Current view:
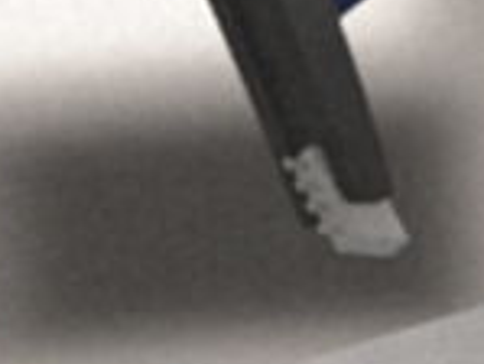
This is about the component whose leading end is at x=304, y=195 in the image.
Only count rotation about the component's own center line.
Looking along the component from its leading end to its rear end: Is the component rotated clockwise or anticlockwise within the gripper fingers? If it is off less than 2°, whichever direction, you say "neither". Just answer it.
Anticlockwise
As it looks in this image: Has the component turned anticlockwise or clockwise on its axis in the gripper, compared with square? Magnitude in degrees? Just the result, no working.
14° anticlockwise
